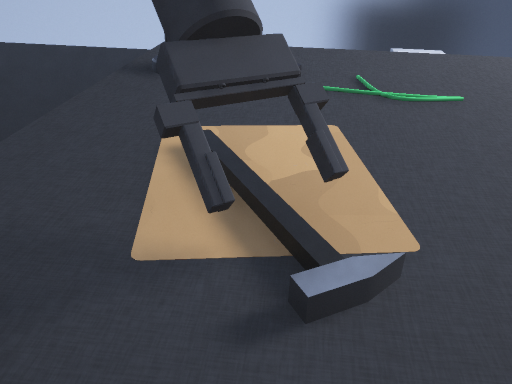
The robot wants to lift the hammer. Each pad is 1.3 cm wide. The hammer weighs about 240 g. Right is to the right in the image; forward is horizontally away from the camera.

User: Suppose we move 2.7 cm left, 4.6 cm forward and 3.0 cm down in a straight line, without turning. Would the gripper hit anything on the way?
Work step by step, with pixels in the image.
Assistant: Path of the gripper's tip: (283, 190) to (243, 195)
Height above the table: 4.9 cm to 1.9 cm
Nothing is in the way.
Answer: No
